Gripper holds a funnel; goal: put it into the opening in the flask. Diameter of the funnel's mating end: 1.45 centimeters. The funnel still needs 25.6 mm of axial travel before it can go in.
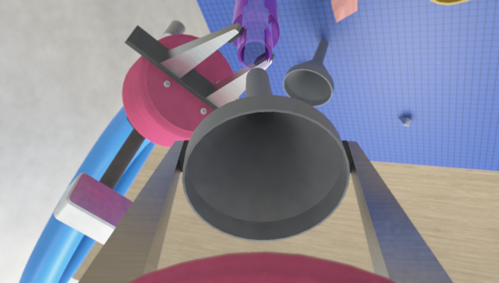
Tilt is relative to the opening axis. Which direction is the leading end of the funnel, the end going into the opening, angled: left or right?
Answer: left

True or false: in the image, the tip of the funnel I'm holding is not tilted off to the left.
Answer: False

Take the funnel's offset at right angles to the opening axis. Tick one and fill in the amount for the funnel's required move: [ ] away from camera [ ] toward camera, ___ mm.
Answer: Toward camera, 1.8 mm

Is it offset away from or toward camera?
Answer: Away

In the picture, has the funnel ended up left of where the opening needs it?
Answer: No

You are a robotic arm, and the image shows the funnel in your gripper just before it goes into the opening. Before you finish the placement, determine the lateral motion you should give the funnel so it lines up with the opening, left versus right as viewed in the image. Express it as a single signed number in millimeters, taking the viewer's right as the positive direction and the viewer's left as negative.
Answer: -1.6 mm
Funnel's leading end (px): [257, 78]
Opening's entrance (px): [254, 55]
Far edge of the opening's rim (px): [254, 68]
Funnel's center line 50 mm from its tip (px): [261, 130]
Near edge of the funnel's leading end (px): [257, 67]
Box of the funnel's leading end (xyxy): [246, 67, 268, 88]
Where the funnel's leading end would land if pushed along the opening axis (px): [257, 58]
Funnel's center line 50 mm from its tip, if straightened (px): [256, 130]
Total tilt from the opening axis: 2 deg
